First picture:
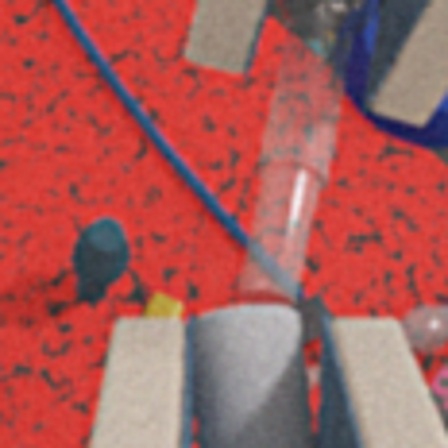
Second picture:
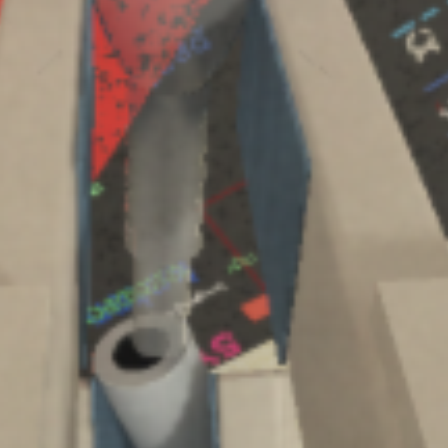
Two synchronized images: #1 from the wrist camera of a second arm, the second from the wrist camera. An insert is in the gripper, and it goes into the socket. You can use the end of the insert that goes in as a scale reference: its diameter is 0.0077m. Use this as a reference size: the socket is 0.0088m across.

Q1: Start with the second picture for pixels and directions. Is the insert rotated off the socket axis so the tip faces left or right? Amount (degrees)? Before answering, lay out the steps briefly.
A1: Tip at x=158, y=339
50 mm back along its center line: x=170, y=29
If it were straight, that would be at x=29, y=52
The difference has a component of 137.2 px right
At about 8.55 px/mm, that's 137.2 / 8.55 = 16.0 mm
Its rear end leans asin(16.0 / 50) = 19° that way, so its tip points left
So: left, 19°
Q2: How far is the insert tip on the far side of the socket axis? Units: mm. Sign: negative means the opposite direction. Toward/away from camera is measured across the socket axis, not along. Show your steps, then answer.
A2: The second picture: tip at x=158, y=339, socket at x=140, y=349
The first picture: tip at x=266, y=300, socket at x=241, y=321
Let g be the gap along the axis, d the offset away from the second picture's camera, and s the offset to the right in the second picture
s ≈ 2.9 mm
In the second picture it looks 0.1 mm out along the axis: 0.72 g + 0.69 d - 0.01 s = 0.1
In the first picture it looks 2.2 mm out along the axis: 0.96 g - 0.23 d - 0.12 s = 2.2
Solving: g = 2.2 mm, d = -2.1 mm
So: -2.1
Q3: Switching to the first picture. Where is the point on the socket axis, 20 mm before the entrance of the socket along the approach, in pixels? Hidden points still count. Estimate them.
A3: x=223, y=181
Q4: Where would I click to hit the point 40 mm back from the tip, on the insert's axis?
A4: x=316, y=52
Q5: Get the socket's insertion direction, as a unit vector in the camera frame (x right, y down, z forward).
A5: [0.11, 0.94, -0.33]
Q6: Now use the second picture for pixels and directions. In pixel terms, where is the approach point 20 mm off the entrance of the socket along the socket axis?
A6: x=94, y=251
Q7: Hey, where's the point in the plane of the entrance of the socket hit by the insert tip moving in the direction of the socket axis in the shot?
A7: x=163, y=349
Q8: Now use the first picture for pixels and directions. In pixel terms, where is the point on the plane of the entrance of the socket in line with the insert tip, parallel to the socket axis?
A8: x=268, y=316
